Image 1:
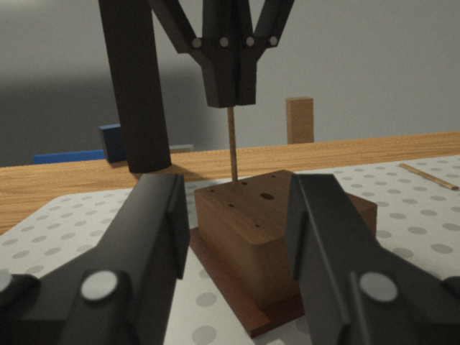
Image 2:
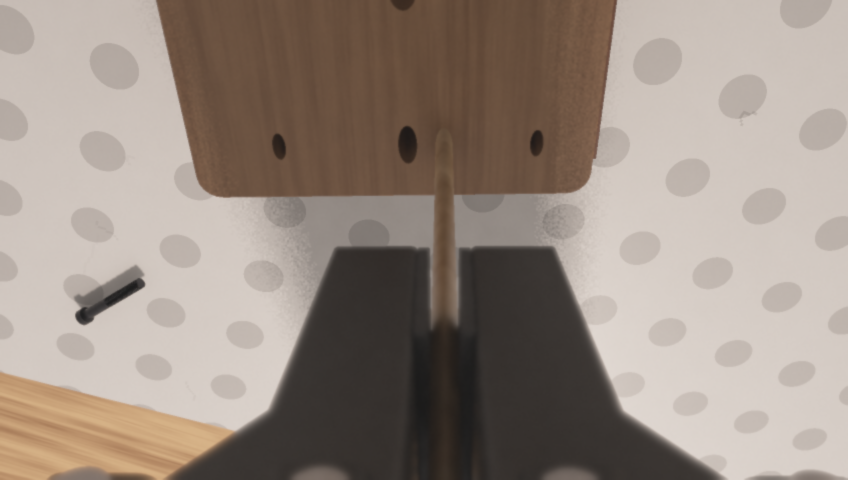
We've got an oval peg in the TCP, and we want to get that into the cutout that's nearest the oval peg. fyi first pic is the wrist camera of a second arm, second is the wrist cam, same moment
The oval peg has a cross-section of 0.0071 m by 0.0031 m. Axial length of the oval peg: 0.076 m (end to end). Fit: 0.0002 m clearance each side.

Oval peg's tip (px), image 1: (235, 185)
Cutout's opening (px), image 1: (244, 183)
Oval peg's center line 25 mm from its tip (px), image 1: (232, 148)
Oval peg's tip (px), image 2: (444, 146)
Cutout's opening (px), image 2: (407, 145)
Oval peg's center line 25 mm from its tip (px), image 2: (444, 214)
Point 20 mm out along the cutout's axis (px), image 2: (404, 201)
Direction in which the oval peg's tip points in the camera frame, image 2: [0.02, -0.53, 0.85]
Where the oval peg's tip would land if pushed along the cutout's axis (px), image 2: (443, 145)
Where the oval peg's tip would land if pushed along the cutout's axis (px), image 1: (235, 185)
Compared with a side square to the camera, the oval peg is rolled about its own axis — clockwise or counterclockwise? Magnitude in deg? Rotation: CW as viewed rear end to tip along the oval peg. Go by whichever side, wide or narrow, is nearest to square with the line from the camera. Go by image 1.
Can't tell exactly from this view: probably between 11 degrees clockwise and 33 degrees counterclockwise. A closer look or another angle would help.
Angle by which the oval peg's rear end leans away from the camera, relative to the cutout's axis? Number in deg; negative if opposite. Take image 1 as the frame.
-1
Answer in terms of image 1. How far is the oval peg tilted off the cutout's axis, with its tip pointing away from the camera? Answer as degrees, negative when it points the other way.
1
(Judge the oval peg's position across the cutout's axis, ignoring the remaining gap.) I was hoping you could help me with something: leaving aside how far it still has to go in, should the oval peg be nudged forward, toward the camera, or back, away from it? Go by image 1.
back
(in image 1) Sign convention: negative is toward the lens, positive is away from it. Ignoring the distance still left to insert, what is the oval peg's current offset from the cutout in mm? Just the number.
-2.4
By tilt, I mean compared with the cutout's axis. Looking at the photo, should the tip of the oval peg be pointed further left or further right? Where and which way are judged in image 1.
It should be pointed further right.
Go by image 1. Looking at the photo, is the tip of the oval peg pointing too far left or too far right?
It's pointing too far left.
